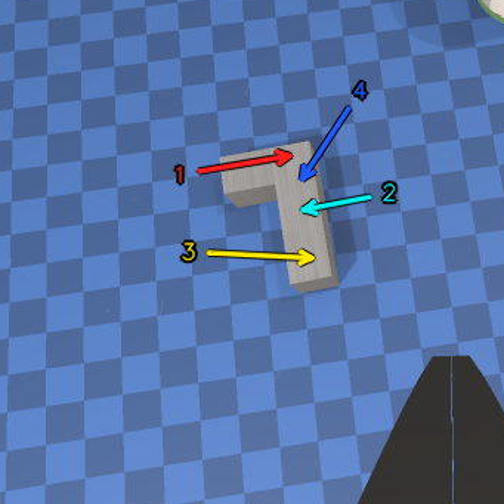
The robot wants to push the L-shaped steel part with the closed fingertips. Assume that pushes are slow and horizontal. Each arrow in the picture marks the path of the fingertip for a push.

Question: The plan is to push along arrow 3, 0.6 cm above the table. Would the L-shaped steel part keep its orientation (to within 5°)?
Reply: No
